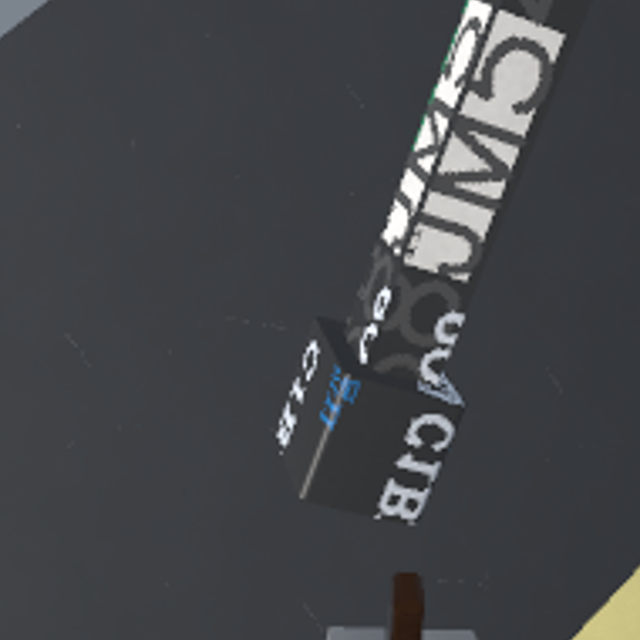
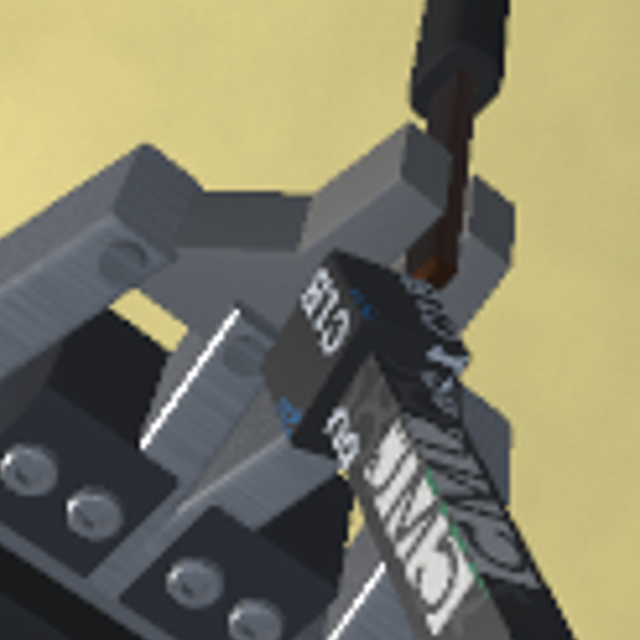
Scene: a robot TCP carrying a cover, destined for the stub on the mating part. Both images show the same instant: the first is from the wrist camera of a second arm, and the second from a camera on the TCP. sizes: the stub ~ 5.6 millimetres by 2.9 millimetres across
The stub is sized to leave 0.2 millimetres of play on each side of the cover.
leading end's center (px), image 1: [342, 478]
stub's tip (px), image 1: [408, 586]
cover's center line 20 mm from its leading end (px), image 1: [425, 263]
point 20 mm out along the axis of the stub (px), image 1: [423, 401]
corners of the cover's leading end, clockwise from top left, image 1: [272, 430], [382, 457], [418, 529], [296, 502]
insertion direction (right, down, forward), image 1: [-0.04, 0.85, 0.53]
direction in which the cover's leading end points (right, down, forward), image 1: [-0.34, 0.88, 0.34]
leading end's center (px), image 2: [346, 326]
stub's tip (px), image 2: [428, 285]
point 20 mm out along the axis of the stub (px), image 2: [412, 396]
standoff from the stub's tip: 13.2 mm
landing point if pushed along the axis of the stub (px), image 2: [360, 256]
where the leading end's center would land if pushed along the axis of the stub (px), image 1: [337, 598]
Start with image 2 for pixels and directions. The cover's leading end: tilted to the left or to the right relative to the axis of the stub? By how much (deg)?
20° left
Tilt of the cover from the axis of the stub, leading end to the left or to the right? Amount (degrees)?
20° left
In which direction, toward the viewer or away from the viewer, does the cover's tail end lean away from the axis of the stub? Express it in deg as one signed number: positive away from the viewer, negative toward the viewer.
1
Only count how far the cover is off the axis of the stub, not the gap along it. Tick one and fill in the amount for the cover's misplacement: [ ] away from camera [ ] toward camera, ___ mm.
Toward camera, 1.8 mm
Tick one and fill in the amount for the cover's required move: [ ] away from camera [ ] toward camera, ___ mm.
Away from camera, 1.8 mm
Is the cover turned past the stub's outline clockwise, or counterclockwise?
counterclockwise
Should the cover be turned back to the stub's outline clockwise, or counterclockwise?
clockwise
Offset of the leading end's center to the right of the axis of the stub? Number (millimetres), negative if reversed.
-6.6
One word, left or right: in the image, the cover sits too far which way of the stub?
left
